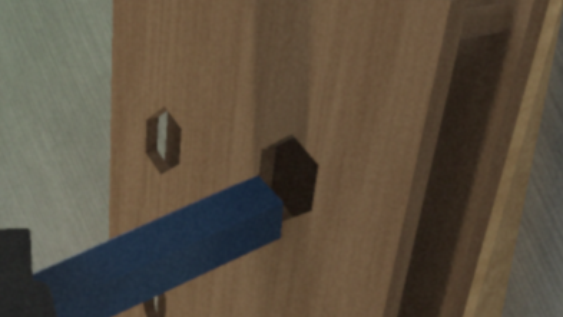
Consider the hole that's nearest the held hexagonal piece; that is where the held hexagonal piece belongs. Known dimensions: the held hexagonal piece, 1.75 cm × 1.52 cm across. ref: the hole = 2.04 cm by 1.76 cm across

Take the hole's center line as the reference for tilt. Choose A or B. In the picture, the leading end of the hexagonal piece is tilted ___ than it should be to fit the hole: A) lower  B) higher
B
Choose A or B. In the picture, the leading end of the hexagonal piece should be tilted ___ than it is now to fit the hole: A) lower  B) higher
A
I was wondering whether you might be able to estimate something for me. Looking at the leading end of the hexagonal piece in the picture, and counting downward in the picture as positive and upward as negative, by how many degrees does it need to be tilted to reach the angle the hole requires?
+9°
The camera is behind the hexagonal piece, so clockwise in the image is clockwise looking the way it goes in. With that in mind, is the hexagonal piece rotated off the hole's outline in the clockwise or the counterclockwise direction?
It's rotated off in the clockwise direction.
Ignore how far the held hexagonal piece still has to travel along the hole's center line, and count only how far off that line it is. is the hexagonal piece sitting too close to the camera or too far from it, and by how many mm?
too far from the camera, 3.7 mm
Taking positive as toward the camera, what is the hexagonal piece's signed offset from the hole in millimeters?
-3.7 mm
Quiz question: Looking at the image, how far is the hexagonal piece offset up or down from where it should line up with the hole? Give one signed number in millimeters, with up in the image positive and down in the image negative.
-5.4 mm
